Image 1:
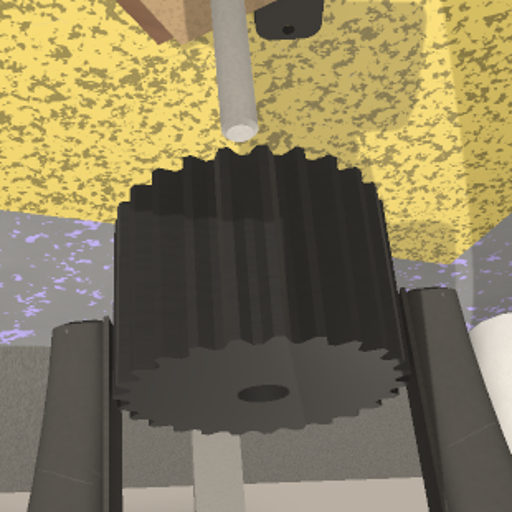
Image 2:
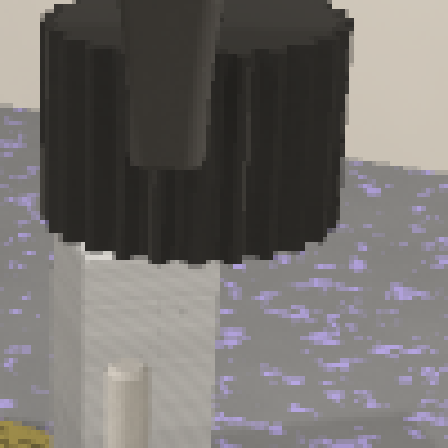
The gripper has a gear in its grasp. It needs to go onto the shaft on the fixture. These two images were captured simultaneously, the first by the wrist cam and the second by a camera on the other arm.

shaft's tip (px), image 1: (240, 133)
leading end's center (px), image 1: (250, 224)
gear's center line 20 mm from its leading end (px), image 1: (261, 363)
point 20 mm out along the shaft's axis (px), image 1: (251, 245)
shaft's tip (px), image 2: (128, 365)
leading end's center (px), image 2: (189, 215)
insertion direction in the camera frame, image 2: [0.02, 0.88, 0.48]
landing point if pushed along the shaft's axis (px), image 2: (182, 370)
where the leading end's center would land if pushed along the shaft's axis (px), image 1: (238, 103)
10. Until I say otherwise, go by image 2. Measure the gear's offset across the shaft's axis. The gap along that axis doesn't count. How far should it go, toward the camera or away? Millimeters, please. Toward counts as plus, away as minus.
-1.2 mm
